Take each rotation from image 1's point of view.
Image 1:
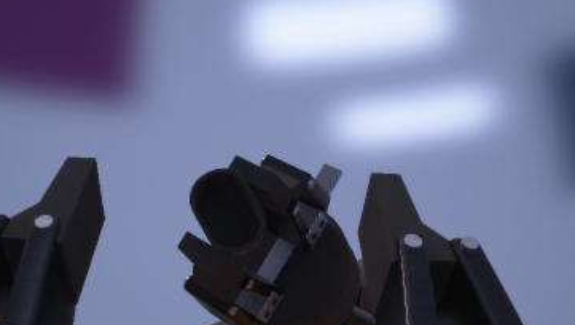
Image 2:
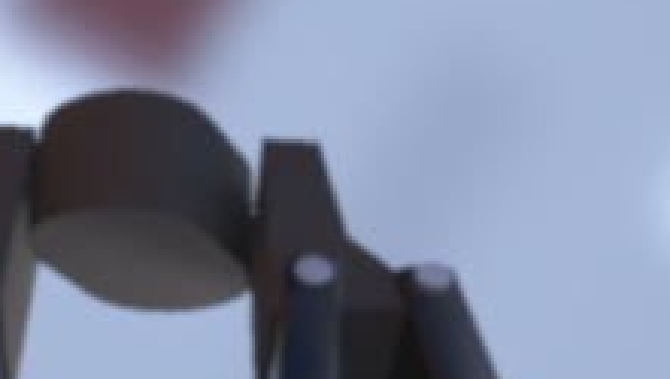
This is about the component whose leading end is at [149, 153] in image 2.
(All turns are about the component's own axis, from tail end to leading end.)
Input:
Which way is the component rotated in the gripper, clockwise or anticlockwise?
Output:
clockwise
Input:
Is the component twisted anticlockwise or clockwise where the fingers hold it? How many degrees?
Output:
clockwise, 28°
